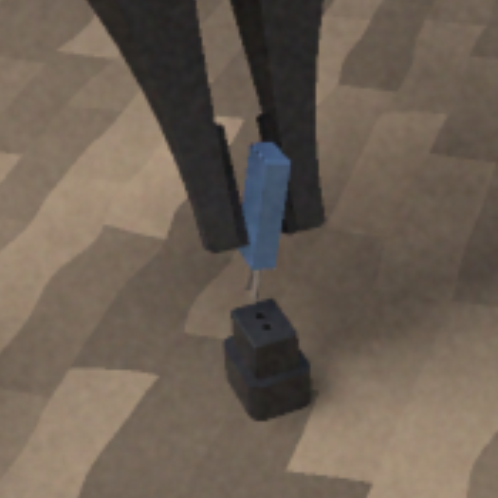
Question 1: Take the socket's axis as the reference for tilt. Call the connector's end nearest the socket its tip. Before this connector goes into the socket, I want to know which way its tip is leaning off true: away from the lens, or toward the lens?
Toward the lens

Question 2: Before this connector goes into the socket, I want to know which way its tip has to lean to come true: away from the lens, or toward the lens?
Away from the lens

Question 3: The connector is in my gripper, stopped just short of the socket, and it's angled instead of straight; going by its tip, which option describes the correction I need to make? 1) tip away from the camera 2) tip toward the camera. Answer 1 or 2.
1

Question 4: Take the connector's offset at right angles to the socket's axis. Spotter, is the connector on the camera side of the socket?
No

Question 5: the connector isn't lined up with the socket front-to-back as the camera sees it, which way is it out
back, away from the camera

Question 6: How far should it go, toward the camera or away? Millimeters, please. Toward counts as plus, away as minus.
+4.9 mm

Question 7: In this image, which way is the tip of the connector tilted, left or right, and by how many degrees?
Left, 10.7 degrees

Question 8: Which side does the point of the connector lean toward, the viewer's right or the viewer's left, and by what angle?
The viewer's left, 10.7°

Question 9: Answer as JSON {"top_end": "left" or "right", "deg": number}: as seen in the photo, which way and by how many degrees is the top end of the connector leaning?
{"top_end": "right", "deg": 10.7}

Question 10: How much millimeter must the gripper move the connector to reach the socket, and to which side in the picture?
1.9 mm to the right

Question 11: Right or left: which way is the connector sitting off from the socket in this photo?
left

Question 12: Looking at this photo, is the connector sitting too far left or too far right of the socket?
It's sitting too far left.
